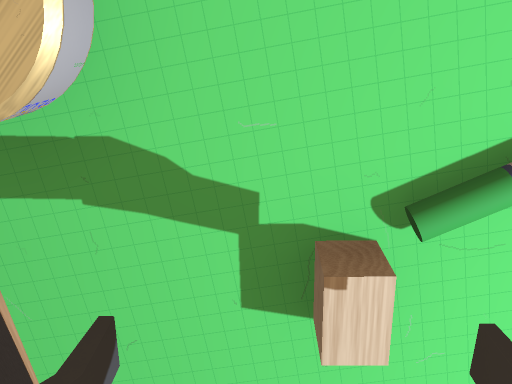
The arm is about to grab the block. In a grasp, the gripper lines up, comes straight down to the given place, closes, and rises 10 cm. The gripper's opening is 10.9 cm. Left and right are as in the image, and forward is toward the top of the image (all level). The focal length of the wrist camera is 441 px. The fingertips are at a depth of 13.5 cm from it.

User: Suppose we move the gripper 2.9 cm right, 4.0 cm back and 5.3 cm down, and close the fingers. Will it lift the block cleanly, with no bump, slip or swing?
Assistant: Yes
